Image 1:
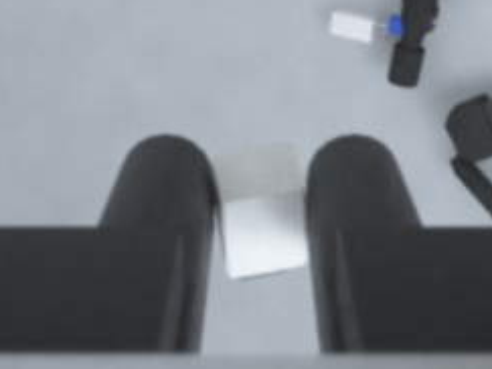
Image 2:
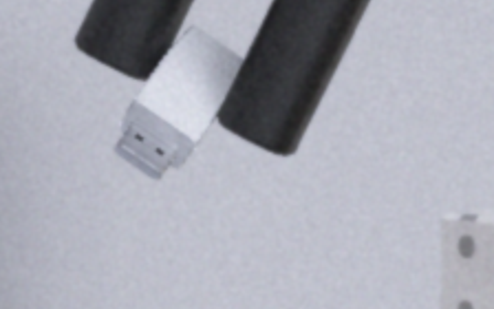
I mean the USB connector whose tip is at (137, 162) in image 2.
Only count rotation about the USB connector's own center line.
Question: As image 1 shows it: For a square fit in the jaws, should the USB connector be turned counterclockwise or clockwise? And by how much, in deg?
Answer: clockwise, 11°
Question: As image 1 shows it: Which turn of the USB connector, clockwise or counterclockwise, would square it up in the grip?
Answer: clockwise
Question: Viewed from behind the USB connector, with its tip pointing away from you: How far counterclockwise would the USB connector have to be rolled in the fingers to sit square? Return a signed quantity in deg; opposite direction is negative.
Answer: -11
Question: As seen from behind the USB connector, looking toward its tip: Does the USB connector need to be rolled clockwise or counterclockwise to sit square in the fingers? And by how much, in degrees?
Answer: clockwise, 11°
